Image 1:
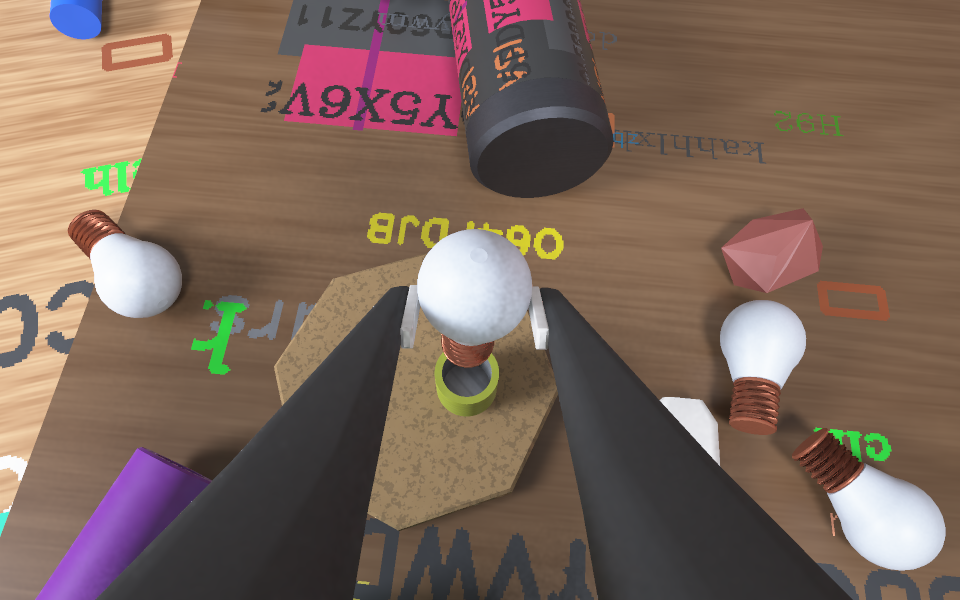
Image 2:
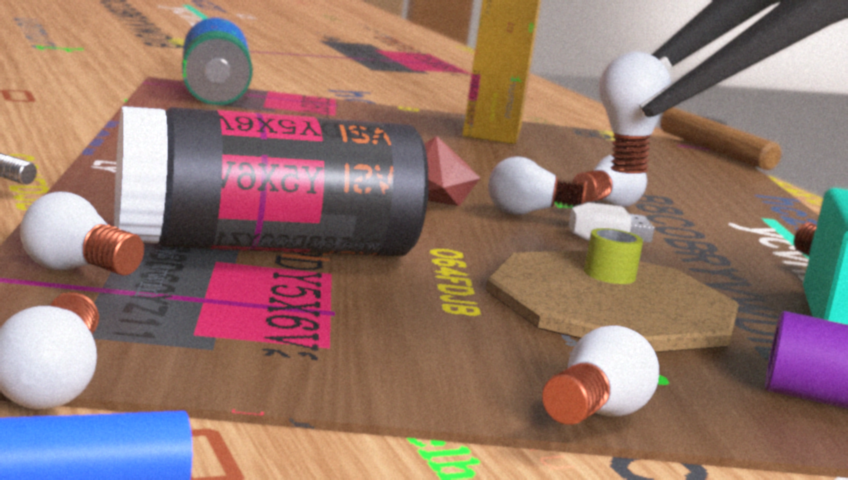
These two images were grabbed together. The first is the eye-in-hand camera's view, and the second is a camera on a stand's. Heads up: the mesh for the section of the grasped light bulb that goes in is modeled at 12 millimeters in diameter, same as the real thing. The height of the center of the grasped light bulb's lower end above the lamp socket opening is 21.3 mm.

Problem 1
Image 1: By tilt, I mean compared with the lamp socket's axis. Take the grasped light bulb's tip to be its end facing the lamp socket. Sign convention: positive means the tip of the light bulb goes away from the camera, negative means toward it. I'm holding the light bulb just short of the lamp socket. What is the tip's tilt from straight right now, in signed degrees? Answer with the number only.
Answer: -6
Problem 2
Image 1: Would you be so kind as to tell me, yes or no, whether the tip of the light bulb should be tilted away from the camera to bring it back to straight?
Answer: Yes
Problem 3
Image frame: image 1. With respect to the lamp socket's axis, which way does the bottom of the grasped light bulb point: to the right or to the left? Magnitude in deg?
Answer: Left, 3°
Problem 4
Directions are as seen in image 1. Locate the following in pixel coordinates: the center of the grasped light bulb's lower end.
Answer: [467, 344]
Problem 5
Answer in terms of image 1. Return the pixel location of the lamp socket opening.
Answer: [466, 372]
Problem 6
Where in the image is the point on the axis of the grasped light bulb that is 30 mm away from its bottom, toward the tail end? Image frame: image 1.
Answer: [476, 274]
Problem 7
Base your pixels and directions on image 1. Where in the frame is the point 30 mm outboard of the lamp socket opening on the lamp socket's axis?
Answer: [467, 330]
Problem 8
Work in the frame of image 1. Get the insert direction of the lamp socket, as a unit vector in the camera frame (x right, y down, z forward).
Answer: [-0.02, 0.40, 0.91]
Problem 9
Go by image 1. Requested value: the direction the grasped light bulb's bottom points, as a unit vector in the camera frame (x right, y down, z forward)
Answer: [-0.07, 0.49, 0.87]
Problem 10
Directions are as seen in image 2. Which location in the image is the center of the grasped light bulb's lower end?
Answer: [629, 170]
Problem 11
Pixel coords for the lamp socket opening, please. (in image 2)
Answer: [616, 235]
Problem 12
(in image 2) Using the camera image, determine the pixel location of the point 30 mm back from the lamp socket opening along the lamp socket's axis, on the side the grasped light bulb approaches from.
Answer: [634, 143]
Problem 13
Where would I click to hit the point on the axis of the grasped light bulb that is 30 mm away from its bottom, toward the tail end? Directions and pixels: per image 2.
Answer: [635, 73]
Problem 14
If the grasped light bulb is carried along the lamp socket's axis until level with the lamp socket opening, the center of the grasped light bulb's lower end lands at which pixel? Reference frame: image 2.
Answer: [616, 235]
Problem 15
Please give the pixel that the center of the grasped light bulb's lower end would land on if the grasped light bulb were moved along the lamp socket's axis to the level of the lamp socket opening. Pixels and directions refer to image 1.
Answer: [467, 372]
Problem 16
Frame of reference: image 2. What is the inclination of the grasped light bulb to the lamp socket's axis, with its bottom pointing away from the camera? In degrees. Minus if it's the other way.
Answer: -1
